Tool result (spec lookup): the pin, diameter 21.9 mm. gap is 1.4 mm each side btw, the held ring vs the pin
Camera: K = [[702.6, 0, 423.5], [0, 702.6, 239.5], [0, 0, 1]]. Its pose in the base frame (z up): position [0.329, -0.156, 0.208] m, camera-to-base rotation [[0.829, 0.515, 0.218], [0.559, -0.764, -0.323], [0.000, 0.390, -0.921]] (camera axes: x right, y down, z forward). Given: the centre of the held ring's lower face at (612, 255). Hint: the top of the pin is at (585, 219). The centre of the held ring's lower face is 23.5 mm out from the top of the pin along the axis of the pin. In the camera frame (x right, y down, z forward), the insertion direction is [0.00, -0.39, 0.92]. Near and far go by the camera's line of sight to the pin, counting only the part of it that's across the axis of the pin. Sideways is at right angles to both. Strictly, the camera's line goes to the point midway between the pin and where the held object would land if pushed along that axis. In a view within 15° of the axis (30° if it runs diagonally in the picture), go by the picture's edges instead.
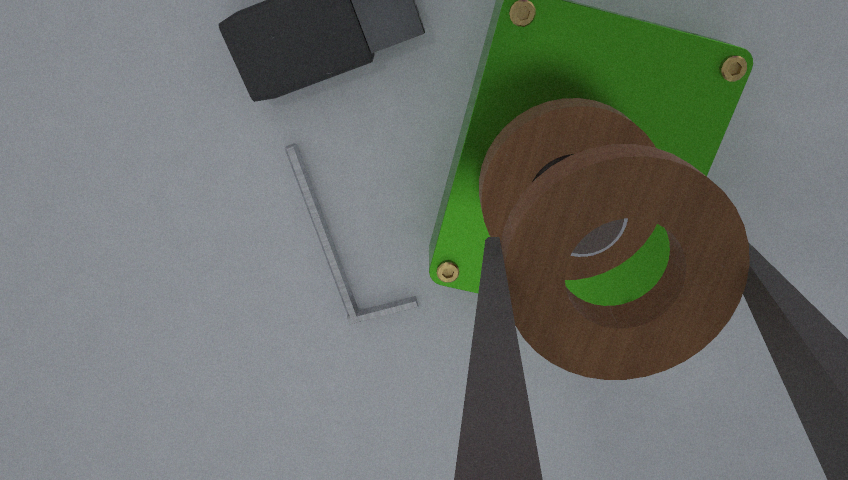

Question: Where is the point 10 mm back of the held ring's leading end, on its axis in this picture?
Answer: (624, 273)

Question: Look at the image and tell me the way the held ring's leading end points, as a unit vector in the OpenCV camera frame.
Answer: [0.01, -0.36, 0.93]

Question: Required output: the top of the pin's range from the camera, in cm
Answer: 18.1 cm

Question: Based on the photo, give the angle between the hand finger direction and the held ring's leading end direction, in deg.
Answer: 16

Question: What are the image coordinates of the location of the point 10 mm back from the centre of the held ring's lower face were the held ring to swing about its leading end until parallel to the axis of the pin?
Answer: (624, 275)

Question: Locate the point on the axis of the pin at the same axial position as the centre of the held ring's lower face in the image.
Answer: (608, 258)

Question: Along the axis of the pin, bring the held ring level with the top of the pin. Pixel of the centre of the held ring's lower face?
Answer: (589, 216)

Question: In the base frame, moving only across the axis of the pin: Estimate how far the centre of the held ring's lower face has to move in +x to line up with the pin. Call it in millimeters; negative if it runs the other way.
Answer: -0.3

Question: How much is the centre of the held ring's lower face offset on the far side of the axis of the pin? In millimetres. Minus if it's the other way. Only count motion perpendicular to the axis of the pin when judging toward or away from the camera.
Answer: -0.1

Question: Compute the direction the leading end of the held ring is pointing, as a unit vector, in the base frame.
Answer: [0.03, -0.02, -1.00]

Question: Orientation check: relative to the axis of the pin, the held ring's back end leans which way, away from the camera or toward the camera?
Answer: Toward

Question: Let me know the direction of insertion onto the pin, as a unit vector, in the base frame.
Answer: [0.00, 0.00, -1.00]

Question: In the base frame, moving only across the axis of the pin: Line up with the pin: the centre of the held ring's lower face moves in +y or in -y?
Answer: -y

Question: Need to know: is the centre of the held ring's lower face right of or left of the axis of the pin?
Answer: Right
